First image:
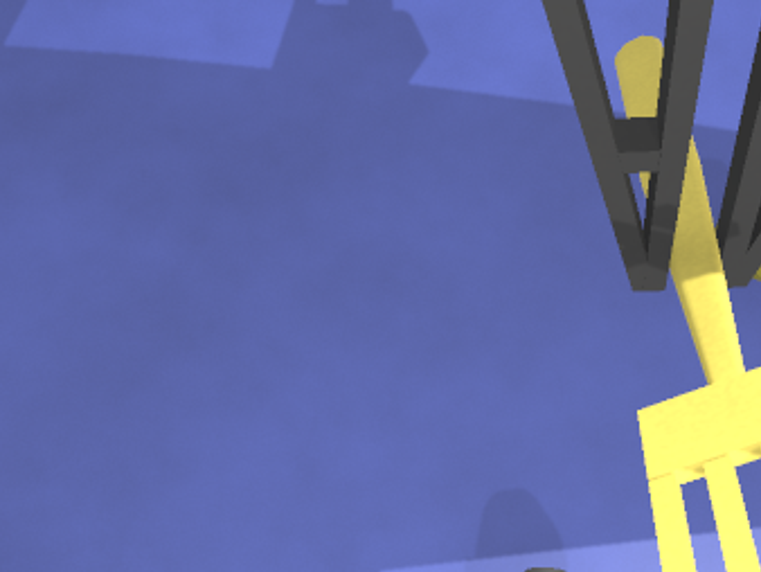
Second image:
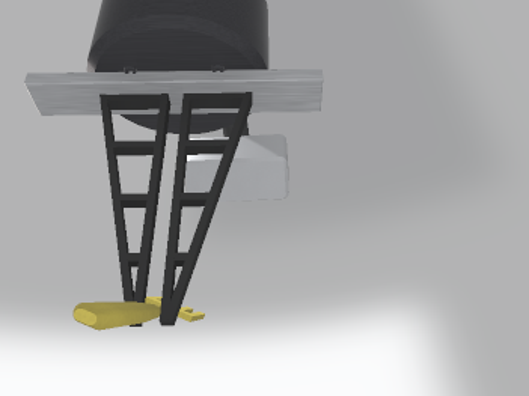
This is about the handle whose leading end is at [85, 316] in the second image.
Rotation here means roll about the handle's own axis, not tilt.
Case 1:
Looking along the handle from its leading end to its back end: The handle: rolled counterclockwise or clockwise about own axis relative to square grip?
clockwise
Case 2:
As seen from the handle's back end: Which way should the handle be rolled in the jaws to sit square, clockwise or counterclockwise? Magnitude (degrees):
clockwise, 22 degrees
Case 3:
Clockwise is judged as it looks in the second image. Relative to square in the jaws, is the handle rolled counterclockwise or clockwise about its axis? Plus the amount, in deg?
clockwise, 22 degrees
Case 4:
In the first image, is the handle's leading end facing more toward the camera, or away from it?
away
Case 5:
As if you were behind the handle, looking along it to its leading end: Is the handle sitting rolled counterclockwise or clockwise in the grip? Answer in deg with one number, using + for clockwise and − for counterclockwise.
-22
